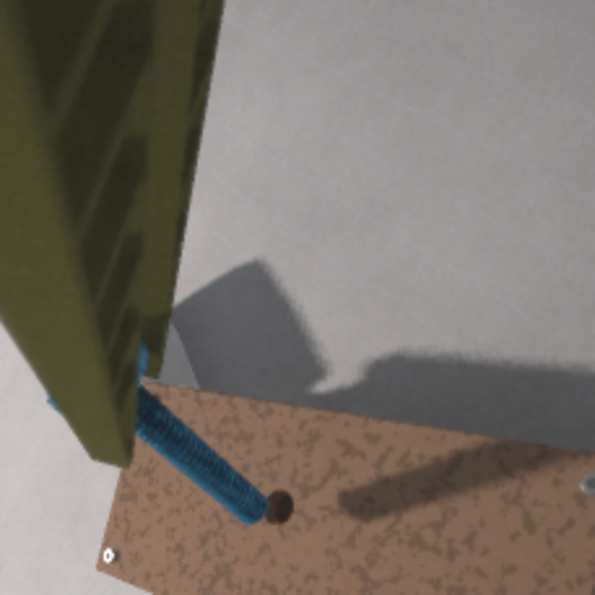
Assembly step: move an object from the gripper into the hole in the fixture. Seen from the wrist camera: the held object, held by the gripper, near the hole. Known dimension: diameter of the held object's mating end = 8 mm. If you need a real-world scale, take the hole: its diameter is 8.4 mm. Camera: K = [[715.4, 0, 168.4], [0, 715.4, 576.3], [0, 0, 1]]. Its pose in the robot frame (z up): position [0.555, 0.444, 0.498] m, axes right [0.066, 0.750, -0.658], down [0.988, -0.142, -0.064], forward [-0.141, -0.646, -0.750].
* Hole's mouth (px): [278, 507]
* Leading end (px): [254, 510]
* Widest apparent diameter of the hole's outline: 36 px
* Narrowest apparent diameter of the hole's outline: 30 px
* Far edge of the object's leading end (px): [242, 508]
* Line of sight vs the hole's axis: 34 degrees
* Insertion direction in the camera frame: [0.66, 0.06, 0.75]
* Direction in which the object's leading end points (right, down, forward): [0.63, 0.41, 0.66]
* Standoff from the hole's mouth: 10.0 mm
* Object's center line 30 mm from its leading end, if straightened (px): [166, 489]
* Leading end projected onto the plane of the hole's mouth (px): [278, 516]

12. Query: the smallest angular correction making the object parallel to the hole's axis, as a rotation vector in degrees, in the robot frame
[1, 21, 0]

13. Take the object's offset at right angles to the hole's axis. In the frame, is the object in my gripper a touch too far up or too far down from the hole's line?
down

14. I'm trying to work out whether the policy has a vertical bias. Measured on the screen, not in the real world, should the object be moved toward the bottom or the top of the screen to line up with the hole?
Top

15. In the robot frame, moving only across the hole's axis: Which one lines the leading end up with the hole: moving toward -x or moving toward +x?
-x

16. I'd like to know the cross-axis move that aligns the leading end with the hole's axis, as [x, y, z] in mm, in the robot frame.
[-2.0, 0.1, 0.0]

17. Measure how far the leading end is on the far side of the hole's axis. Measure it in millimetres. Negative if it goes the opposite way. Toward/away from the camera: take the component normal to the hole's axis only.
-0.7

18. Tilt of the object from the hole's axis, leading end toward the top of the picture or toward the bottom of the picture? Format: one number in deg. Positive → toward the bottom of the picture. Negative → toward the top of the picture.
19

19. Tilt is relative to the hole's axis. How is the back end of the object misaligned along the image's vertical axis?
Tilted up

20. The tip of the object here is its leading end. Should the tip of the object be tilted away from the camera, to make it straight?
Yes
